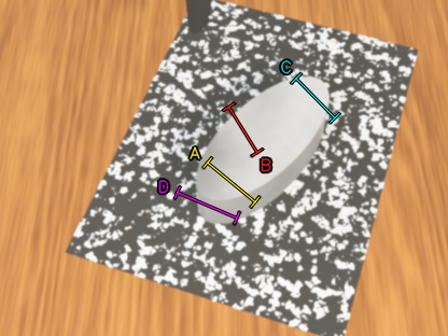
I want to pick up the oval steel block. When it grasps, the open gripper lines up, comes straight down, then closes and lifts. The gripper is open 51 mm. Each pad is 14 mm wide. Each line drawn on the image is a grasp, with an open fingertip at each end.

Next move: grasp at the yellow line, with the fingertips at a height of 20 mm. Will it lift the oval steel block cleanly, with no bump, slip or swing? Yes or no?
No
